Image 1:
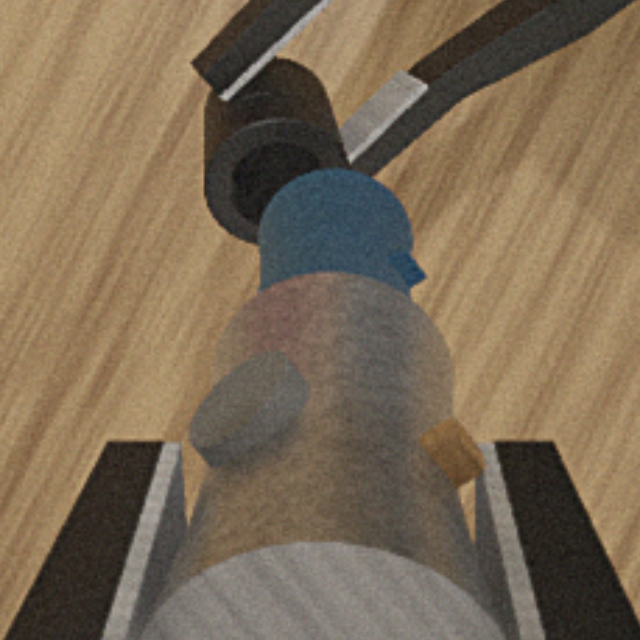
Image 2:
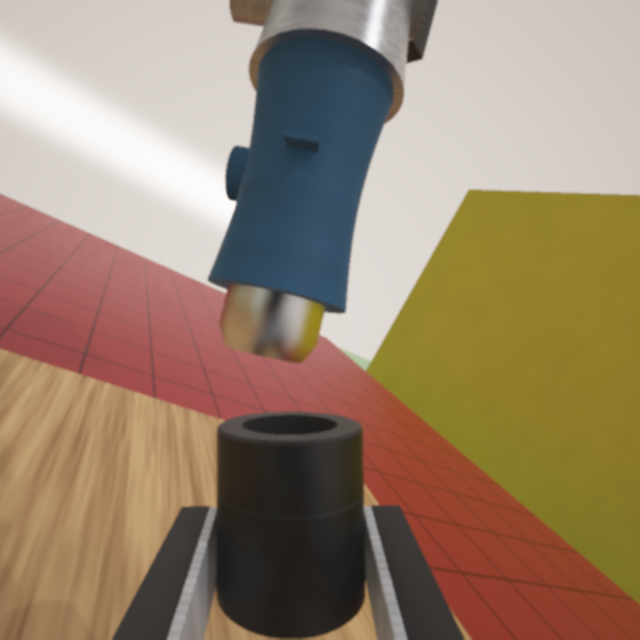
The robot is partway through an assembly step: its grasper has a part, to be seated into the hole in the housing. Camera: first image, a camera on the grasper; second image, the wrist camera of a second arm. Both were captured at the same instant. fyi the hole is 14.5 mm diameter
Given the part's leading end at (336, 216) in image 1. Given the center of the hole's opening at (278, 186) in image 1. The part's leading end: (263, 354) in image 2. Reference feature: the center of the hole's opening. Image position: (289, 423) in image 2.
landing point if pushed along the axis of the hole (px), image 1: (325, 176)
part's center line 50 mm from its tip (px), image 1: (330, 471)

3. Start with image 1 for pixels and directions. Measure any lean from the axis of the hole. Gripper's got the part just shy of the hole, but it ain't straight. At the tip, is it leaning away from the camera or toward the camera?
Away

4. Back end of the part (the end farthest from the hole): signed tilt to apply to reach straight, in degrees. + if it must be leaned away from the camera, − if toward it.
11°
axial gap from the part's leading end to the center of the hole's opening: 10.7 mm
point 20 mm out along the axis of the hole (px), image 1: (291, 269)

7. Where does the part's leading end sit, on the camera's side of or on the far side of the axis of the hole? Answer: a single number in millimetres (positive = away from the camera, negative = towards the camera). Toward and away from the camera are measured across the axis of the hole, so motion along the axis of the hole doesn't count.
0.0

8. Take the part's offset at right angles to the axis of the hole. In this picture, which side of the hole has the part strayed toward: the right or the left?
It has strayed toward the right.
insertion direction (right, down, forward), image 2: [0.01, 1.00, -0.05]
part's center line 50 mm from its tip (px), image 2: (342, 15)

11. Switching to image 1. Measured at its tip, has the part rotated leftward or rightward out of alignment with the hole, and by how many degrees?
Rightward, 7°
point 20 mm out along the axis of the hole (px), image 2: (288, 292)
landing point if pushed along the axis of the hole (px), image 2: (263, 432)
